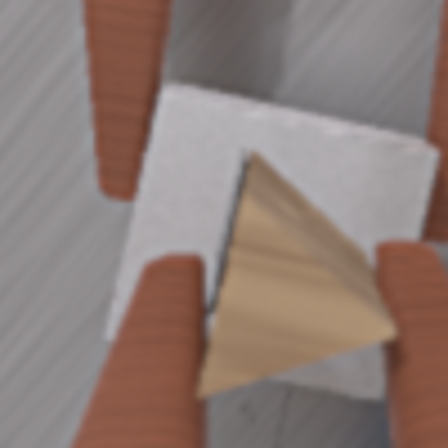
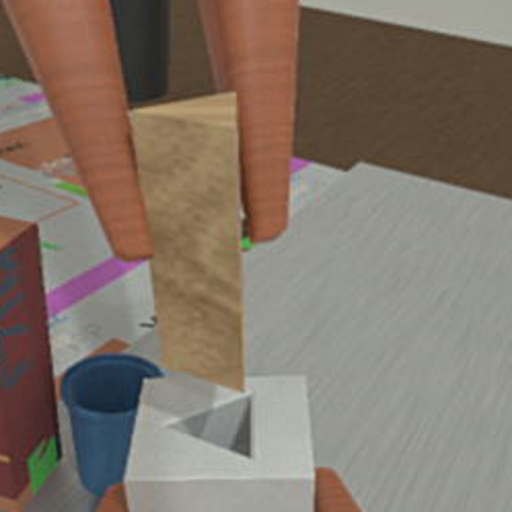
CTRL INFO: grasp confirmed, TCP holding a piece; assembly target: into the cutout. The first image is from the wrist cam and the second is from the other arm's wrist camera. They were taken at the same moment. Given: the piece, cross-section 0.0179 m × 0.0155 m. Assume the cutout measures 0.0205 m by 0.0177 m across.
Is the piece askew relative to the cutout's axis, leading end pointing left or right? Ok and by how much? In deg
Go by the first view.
0 degrees
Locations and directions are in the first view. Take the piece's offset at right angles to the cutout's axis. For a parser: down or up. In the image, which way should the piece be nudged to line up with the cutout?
down
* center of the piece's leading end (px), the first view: (279, 233)
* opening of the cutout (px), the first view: (272, 247)
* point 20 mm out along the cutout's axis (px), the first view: (271, 274)
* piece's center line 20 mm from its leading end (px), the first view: (279, 261)
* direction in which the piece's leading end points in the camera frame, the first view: [-0.05, -0.02, 1.00]
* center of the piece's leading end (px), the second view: (217, 364)
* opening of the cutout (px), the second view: (221, 422)
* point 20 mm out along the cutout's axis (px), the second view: (216, 341)
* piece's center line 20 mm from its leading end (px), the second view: (210, 268)
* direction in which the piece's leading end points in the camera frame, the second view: [0.02, 0.80, 0.60]
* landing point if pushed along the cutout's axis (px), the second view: (221, 436)
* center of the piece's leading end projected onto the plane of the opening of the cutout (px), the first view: (278, 214)
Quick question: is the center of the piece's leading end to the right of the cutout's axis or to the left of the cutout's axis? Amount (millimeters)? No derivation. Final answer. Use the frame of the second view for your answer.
0.2 mm left
